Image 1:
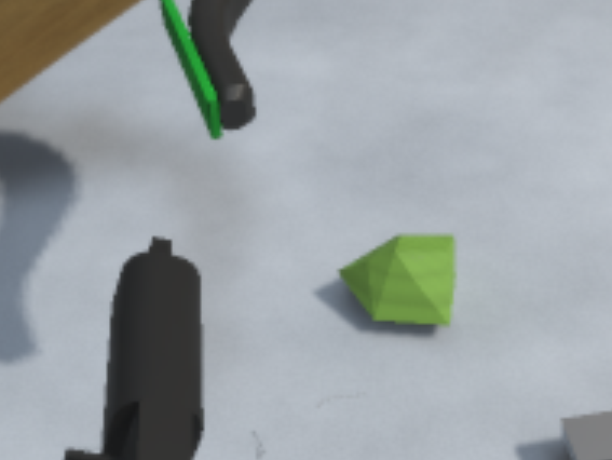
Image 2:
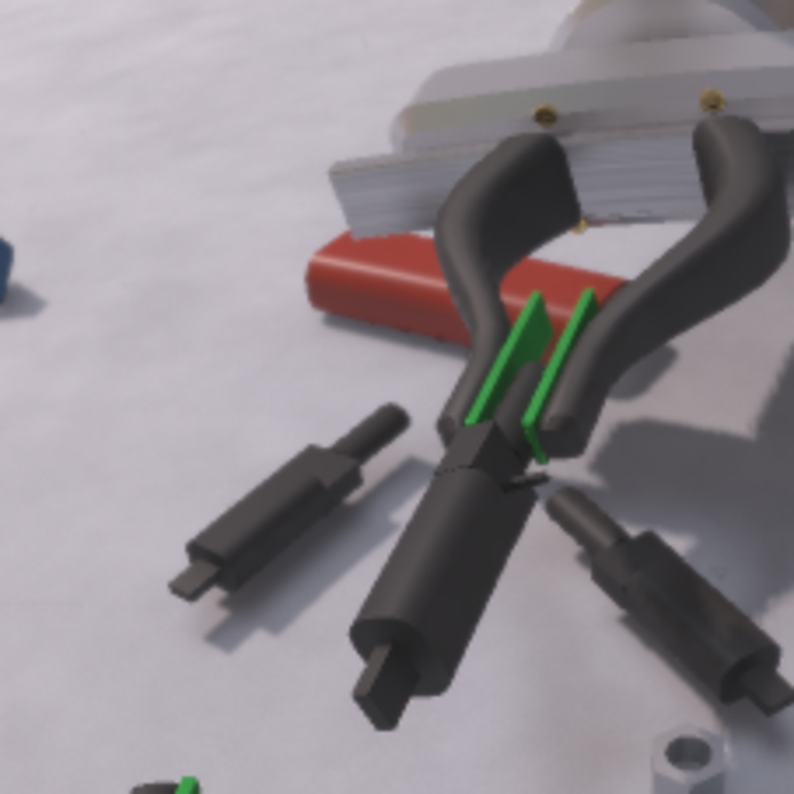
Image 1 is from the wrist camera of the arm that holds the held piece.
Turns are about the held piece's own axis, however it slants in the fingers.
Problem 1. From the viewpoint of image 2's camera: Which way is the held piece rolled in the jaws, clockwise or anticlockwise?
anticlockwise
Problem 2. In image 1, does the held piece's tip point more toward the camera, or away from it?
away
